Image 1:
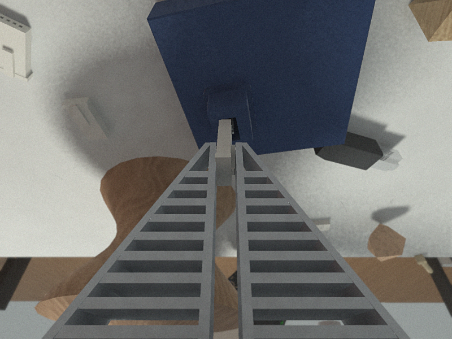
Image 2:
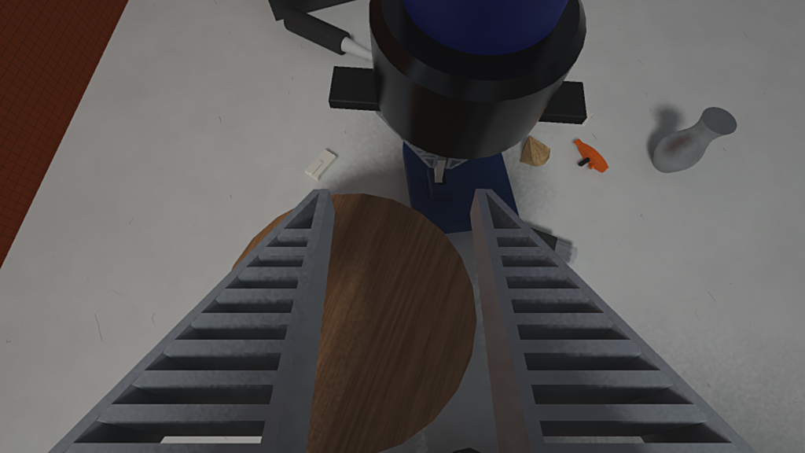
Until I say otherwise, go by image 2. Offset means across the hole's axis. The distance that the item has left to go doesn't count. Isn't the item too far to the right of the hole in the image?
No

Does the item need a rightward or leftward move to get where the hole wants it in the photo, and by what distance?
Rightward, 2 mm

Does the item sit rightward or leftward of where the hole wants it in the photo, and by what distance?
Leftward, 2 mm

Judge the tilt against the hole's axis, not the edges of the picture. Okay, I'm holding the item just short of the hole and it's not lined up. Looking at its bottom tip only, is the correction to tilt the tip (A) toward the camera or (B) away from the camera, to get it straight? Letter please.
B

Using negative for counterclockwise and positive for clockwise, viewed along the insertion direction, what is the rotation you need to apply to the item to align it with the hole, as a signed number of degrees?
-9°

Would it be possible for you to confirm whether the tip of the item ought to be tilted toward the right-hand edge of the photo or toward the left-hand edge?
It ought to be tilted toward the left-hand edge.
